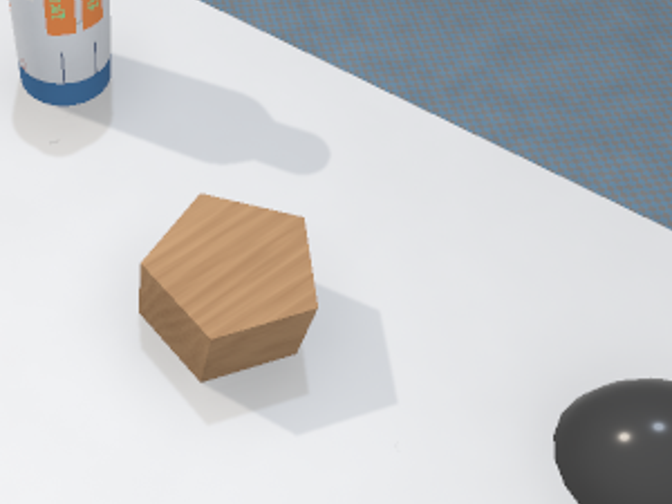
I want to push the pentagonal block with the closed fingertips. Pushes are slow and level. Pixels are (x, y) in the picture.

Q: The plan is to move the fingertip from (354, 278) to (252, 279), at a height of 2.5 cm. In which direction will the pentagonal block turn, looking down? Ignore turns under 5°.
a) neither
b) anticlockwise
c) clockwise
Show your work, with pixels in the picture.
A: In the picture, it goes mostly left.
The center of mass is at (228, 288). Projected to the push's height, it's at (230, 279).
The push's line passes through the center of mass.
Pushing left, through the center of mass, slides it with almost no turn.
Answer: a
